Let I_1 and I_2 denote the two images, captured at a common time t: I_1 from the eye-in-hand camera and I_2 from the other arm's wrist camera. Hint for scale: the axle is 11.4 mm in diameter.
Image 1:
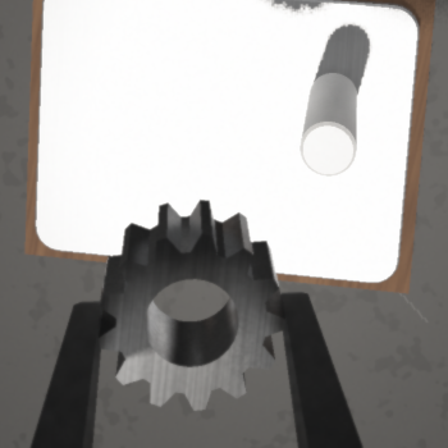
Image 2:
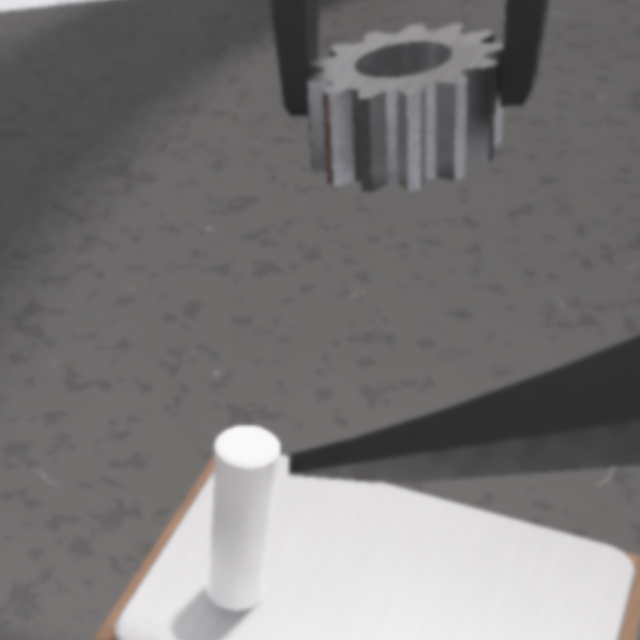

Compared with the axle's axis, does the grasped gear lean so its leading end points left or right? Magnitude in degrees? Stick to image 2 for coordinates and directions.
right, 9°

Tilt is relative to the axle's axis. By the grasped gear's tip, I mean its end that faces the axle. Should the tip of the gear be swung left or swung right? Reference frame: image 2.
It should be swung left.

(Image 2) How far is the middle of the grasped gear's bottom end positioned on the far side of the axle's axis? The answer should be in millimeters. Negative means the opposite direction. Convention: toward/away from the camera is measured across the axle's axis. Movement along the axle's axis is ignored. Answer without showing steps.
-3

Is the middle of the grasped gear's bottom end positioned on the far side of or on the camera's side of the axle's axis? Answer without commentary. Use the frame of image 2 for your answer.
camera's side
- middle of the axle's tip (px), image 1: (328, 150)
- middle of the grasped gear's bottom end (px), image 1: (190, 281)
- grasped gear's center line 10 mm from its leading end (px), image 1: (191, 313)
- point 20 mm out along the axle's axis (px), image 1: (324, 186)
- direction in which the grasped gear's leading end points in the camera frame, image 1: [-0.07, -0.14, 0.99]
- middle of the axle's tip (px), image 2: (247, 443)
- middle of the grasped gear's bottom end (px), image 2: (403, 151)
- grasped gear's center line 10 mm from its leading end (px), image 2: (402, 80)
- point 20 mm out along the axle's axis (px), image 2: (255, 352)
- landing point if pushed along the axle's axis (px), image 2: (349, 463)
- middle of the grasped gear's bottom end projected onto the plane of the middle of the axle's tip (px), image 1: (236, 152)
